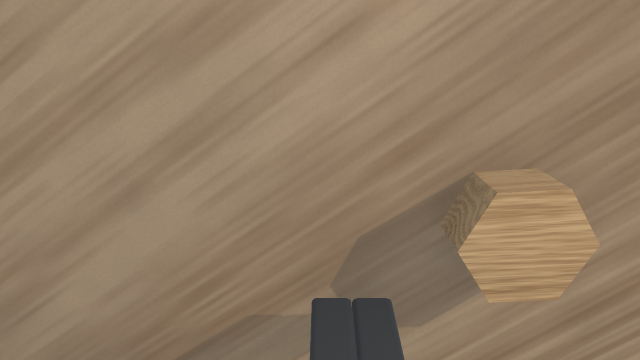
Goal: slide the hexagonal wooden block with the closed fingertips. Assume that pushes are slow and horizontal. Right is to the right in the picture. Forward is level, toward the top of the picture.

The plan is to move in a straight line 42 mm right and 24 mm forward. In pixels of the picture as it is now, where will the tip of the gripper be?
[485, 248]

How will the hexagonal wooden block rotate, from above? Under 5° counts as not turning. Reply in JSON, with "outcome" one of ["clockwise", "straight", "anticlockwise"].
{"outcome": "straight"}

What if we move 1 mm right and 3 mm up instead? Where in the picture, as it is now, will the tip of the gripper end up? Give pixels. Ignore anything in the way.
[354, 318]

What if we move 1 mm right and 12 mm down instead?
[350, 294]

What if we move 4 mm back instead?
[350, 323]
